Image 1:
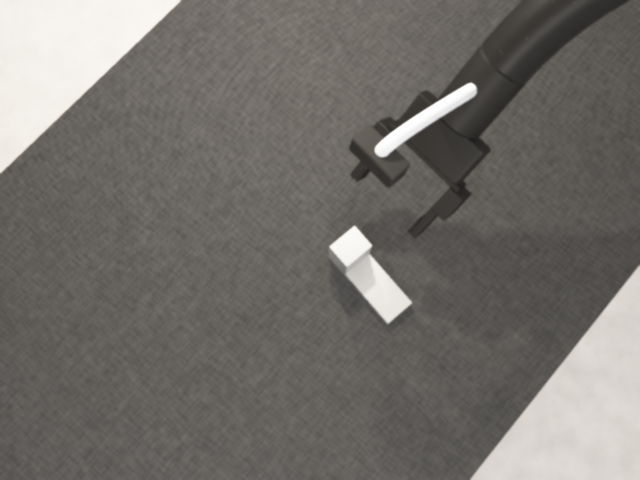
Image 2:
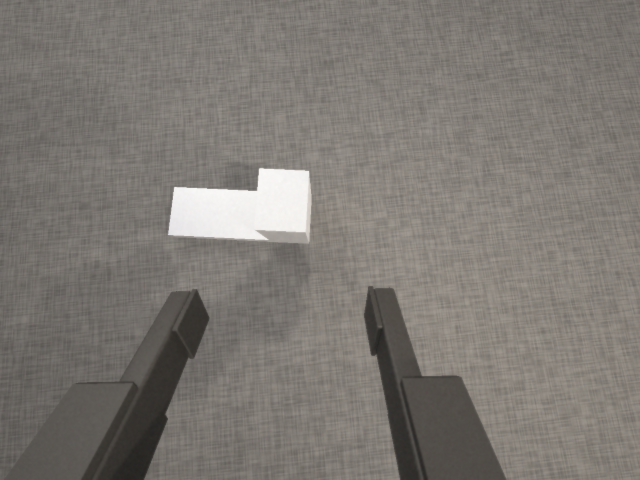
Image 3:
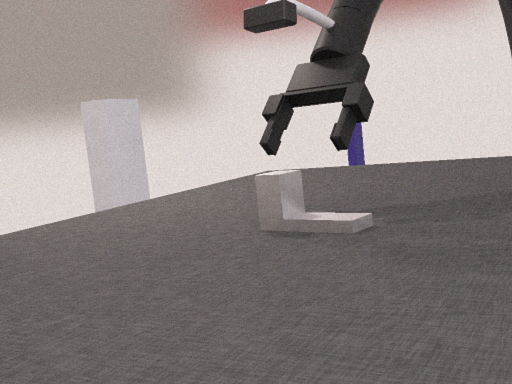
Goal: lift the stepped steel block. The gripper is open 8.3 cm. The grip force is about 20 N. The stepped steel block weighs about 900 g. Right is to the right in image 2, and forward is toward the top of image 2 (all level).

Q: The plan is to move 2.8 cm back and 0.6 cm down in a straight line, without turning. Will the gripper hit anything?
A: No
